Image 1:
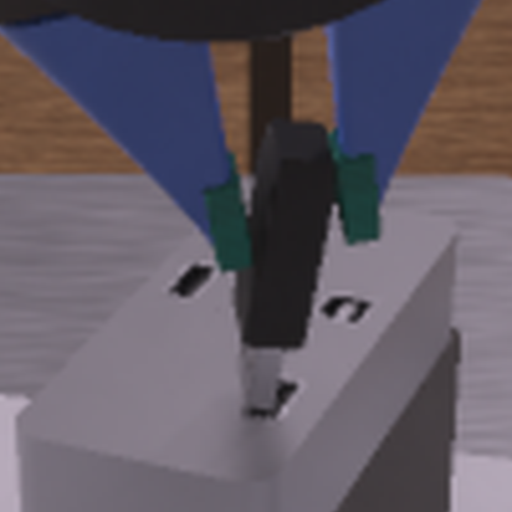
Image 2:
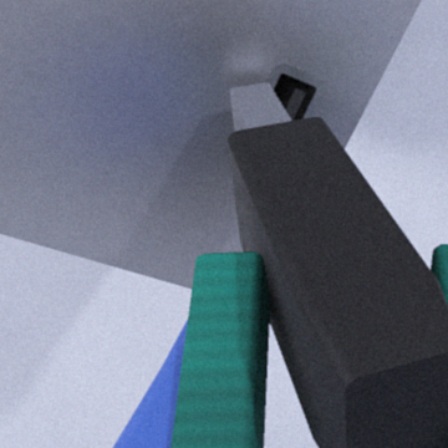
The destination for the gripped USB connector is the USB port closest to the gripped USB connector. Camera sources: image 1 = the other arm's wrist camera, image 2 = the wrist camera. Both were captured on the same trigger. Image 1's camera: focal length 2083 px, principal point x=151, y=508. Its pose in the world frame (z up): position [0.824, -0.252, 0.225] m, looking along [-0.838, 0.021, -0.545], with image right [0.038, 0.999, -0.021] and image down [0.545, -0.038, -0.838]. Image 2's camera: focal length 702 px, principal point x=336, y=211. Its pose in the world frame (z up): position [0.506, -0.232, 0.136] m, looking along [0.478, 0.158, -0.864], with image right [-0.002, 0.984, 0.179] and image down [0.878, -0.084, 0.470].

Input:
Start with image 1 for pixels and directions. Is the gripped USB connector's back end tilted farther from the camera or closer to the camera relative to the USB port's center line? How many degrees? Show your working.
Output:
If it were straight, the gripped USB connector would be seen about 60° from end-on
It's seen about 56° from end-on
Its back end leans 60 - 56 = 4° closer to the camera, so its tip points farther from the camera
=> 4 deg closer

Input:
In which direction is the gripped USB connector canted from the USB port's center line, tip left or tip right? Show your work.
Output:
Tip at x=255, y=387
30 mm back along its center line: x=286, y=224
If it were straight, that would be at x=256, y=214
The difference has a component of 30.4 px right
At about 6.65 px/mm, that's 30.4 / 6.65 = 4.6 mm
Its back end leans asin(4.6 / 30) = 9° that way, so its tip points left
=> Left

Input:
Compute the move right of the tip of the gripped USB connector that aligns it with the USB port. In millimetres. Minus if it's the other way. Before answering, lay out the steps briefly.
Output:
Tip at x=255, y=387, USB port at x=274, y=398
Gap along the axis ≈ 2.1 mm
Pushed straight in, it lands at x=255, y=398
Its miss has a component of 19.0 px left
Scale that way ≈ 6.28 px/mm
Offset = 19.0 / 6.28 = 3.0 mm
=> 3.0

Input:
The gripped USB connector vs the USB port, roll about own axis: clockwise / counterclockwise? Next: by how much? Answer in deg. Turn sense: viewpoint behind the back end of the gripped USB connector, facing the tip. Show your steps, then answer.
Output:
Across its tip, its midline runs from x=241, y=386 to x=269, y=388
Matched to the USB port, that would run from x=242, y=382 to x=268, y=392
So it's rolled about 30° counterclockwise
=> 30 deg counterclockwise
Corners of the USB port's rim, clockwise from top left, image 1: x=274, y=378, x=301, y=383, x=273, y=419, x=246, y=413
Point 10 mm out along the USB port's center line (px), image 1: x=274, y=343
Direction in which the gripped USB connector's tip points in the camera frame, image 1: [-0.13, 0.78, 0.61]
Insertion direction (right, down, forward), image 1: [0.02, 0.84, 0.55]
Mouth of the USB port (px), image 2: x=278, y=125
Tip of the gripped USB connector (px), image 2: x=254, y=132
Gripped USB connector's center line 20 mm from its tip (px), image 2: x=302, y=227
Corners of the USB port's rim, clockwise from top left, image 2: x=281, y=71, x=317, y=87, x=275, y=175, x=239, y=162
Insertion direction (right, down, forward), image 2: [-0.18, -0.47, 0.86]
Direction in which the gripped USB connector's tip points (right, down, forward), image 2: [-0.32, -0.53, 0.79]
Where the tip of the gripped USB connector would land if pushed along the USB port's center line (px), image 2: x=252, y=125
